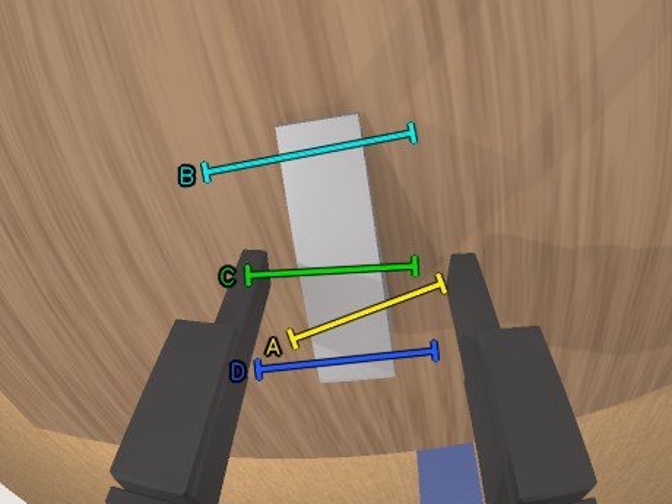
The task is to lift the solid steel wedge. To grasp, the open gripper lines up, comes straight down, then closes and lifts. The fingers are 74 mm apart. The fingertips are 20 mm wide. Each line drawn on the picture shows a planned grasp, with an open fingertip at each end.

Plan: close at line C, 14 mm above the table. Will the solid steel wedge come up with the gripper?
Yes
